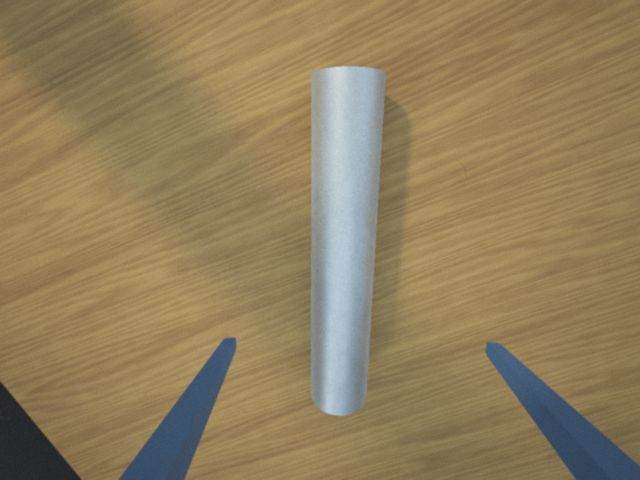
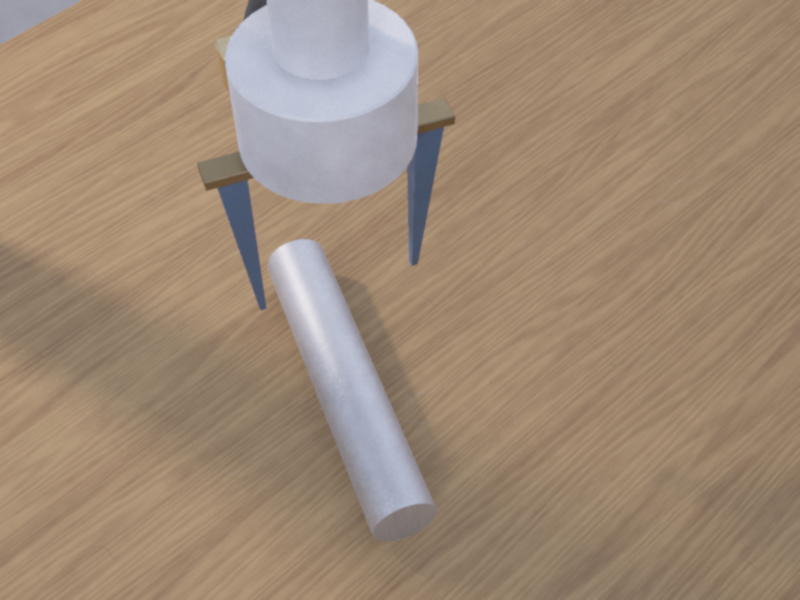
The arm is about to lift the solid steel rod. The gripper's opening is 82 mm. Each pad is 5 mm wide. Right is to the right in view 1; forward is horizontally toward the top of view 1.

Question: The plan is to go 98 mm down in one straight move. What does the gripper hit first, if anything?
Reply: Nothing
